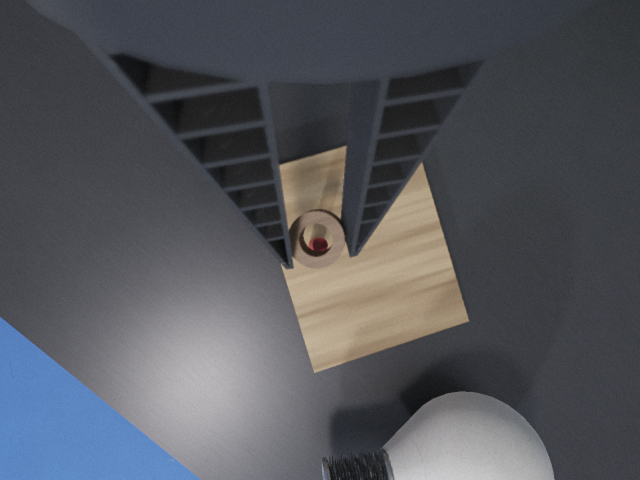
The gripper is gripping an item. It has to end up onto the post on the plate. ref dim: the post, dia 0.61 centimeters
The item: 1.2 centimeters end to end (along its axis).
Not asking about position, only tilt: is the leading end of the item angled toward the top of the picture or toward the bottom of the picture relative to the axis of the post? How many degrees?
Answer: 8° up
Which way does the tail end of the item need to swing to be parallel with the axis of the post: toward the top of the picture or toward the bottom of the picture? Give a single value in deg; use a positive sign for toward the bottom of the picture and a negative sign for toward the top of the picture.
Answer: -8
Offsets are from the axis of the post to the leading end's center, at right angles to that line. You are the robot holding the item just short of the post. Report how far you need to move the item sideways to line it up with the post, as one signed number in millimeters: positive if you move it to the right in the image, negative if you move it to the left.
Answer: +1 mm
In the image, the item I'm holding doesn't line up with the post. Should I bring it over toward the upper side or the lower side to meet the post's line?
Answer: lower
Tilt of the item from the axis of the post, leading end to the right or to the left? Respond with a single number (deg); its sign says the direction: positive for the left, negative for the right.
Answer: -11
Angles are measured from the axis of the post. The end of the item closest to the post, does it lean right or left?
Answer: It leans right.
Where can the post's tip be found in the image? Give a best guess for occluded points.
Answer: (320, 245)
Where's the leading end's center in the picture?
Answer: (319, 235)
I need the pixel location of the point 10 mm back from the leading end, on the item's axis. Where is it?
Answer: (316, 239)
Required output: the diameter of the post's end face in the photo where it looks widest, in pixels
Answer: 16
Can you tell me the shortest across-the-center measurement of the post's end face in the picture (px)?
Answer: 15
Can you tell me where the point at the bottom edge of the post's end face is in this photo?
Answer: (320, 253)
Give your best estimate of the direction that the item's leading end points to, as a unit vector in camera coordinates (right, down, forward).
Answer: [0.10, -0.14, 0.98]
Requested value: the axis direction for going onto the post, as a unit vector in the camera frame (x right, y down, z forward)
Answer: [-0.09, 0.00, 1.00]
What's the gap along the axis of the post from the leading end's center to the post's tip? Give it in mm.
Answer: Can't tell exactly from nearly end-on: roughly 0 to 17 mm. A side view would settle it.
